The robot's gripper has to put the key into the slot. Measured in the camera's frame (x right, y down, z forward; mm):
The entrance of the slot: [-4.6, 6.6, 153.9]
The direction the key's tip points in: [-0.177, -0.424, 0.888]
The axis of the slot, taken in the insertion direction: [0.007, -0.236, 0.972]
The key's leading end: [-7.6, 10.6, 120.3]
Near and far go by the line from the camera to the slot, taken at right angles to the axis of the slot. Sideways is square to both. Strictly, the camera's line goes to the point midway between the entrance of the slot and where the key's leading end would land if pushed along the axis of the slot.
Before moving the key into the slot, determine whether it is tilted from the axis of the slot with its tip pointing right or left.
left

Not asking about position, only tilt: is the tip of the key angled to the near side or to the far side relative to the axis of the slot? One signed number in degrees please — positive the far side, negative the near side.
-10

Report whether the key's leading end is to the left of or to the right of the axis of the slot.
left

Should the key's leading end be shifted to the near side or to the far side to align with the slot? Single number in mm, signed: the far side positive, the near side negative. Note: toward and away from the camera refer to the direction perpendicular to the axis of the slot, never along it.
+3.6
